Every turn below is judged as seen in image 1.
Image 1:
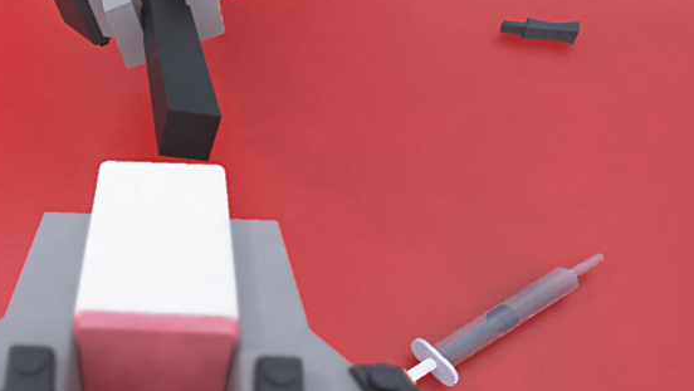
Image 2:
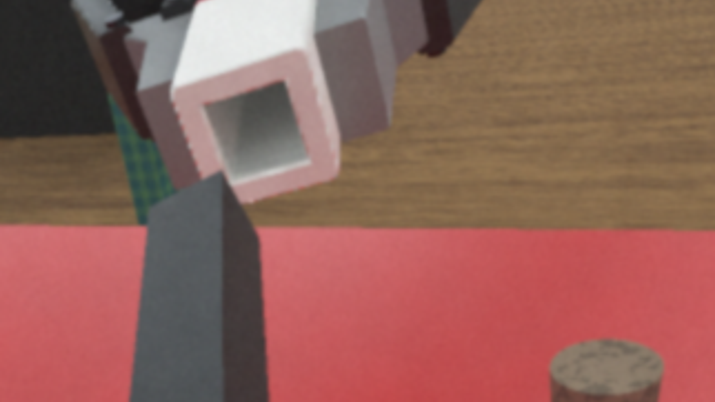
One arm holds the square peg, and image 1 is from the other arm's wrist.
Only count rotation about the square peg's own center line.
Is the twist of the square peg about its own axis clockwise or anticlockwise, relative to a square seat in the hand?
clockwise

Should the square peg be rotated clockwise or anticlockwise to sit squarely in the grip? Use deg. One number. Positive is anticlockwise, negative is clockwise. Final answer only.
30.0
